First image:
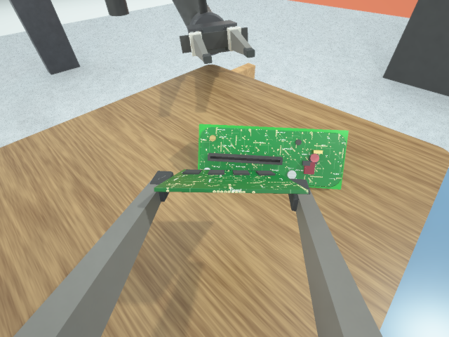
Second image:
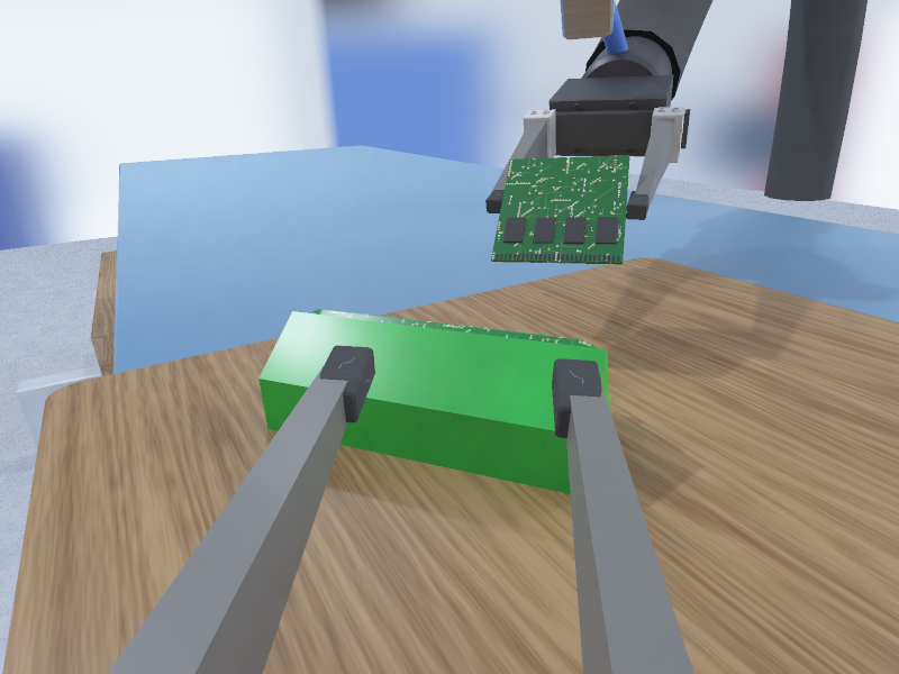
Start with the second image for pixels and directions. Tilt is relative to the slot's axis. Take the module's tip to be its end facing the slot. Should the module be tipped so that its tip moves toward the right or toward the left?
Its tip should move toward the left.
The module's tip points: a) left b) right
b
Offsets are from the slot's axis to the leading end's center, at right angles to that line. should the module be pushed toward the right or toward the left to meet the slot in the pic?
toward the left
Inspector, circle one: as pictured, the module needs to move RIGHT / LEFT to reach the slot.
Left
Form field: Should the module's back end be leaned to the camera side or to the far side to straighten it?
The back end should be leaned 1.8° to the far side.
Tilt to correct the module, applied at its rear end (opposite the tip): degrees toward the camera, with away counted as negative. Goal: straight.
-1.8°
